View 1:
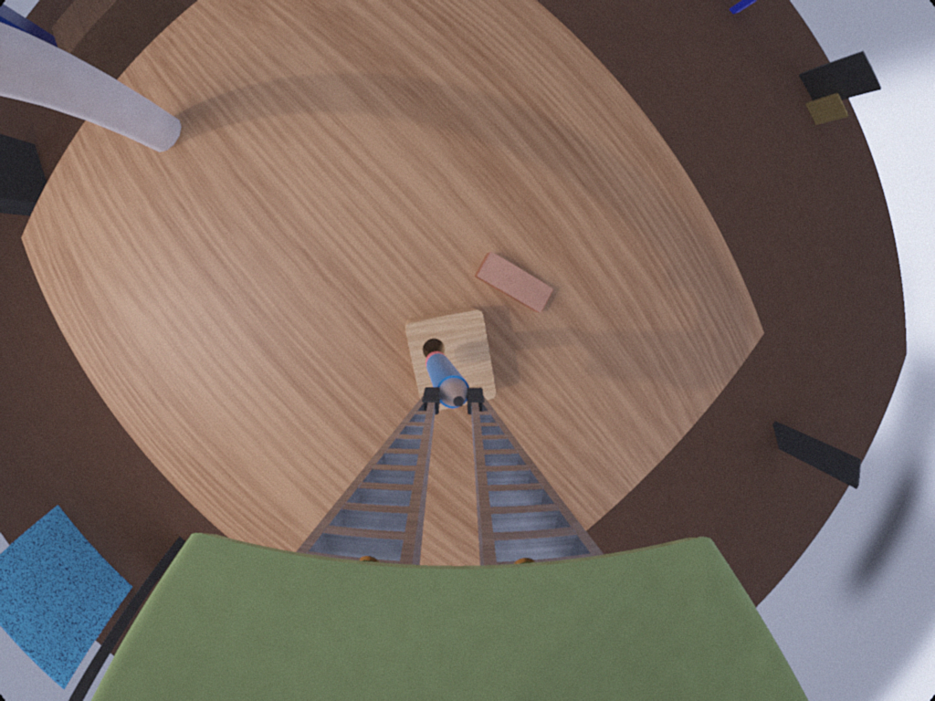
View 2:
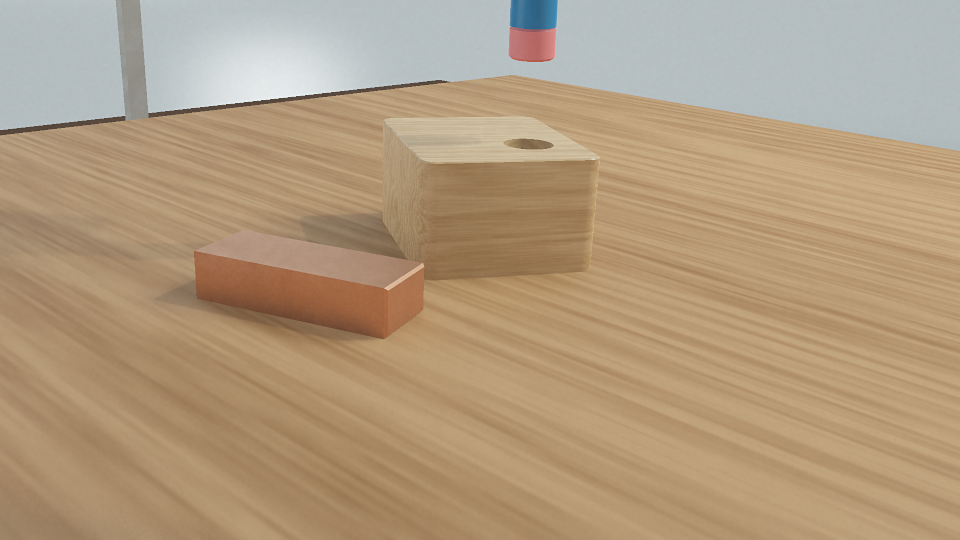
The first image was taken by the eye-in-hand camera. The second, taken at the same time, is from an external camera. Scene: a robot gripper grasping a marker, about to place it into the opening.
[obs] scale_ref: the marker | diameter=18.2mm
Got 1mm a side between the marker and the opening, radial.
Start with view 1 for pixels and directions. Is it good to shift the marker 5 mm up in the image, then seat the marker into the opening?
Not yet. Swing the marker's rear end 3 degrees down in the image, pivoting on its leading end. Then make that move, and guide it straight in.
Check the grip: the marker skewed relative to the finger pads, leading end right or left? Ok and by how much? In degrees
left, 9 degrees
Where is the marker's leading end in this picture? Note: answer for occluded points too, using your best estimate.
(436, 362)
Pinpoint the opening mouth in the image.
(433, 349)
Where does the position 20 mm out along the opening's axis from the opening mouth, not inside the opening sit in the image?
(435, 353)
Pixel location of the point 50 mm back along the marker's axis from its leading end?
(443, 374)
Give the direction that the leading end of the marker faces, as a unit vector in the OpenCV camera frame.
[-0.17, -0.13, 0.98]
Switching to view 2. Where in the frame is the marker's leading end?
(531, 58)
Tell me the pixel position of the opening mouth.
(528, 144)
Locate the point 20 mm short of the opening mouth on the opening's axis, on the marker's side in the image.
(531, 93)
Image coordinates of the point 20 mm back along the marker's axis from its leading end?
(533, 5)
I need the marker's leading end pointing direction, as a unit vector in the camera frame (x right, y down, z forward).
[-0.03, 0.92, 0.39]
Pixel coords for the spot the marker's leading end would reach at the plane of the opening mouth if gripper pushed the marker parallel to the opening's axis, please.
(526, 141)
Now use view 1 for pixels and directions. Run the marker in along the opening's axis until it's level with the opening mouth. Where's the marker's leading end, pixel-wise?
(434, 354)
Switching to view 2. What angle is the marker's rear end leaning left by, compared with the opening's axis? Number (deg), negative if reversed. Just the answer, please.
1
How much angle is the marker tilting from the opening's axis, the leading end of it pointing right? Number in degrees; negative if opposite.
1
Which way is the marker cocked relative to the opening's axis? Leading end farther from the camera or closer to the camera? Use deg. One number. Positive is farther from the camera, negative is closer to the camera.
3
